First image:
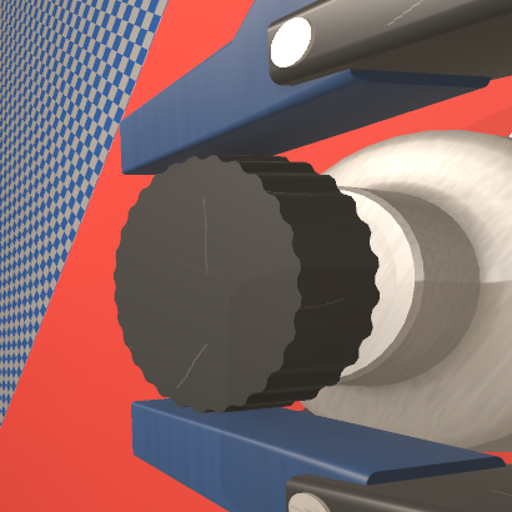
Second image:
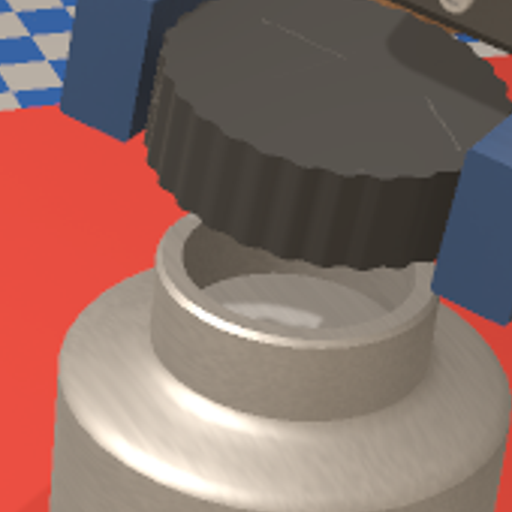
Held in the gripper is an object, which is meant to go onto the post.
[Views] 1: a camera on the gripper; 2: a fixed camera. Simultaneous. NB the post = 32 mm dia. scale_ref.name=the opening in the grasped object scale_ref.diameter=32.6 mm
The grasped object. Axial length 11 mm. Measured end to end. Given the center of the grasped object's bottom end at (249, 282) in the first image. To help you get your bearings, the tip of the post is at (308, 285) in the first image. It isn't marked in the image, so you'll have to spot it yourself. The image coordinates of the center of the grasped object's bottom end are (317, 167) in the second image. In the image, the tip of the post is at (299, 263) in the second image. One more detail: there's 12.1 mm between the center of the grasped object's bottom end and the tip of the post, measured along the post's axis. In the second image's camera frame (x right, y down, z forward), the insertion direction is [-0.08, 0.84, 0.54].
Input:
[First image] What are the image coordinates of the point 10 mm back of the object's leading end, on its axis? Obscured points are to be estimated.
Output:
(193, 285)
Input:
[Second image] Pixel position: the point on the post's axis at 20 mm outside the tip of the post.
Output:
(318, 105)
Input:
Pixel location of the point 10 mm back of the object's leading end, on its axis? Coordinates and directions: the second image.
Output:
(336, 89)
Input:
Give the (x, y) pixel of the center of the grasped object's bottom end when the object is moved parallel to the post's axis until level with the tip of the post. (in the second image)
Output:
(306, 261)
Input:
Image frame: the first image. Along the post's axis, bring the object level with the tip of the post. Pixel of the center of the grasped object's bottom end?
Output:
(313, 287)
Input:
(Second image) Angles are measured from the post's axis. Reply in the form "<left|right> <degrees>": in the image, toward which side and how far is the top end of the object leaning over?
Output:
right 5
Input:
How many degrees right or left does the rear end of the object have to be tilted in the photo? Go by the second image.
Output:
5° left.
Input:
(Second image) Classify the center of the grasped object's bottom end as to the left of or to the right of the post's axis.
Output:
Right
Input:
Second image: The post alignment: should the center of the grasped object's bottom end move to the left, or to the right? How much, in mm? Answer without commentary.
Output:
Left, 0.8 mm
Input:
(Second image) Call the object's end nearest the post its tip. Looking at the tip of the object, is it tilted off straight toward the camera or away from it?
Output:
Away
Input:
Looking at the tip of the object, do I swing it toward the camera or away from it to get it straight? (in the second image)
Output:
Toward
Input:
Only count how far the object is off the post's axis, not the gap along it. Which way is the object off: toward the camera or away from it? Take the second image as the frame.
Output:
Away from the camera, 0.6 mm.
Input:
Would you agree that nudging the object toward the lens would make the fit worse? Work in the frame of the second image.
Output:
No
